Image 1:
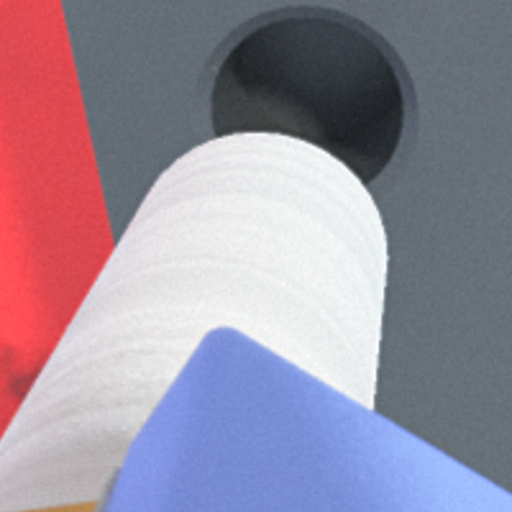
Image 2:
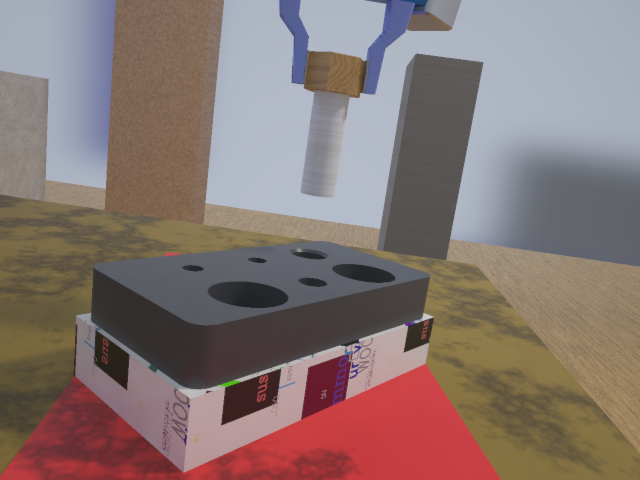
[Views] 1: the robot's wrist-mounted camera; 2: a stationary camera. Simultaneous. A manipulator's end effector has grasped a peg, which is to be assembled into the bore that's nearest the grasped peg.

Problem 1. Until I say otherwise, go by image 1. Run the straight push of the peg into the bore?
Yes. It's lined up and straight, so guide it straight in.
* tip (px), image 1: x=259, y=255
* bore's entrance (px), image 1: x=305, y=116
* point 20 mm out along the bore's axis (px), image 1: x=287, y=170
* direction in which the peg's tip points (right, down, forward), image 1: [0.04, -0.17, 0.99]
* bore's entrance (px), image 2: x=309, y=253
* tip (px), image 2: x=317, y=194
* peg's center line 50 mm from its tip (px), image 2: x=327, y=123
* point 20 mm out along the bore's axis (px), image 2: x=312, y=227
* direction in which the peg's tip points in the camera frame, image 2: [-0.14, 0.97, 0.20]
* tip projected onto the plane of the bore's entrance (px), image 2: x=309, y=253
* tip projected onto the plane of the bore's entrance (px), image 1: x=305, y=116
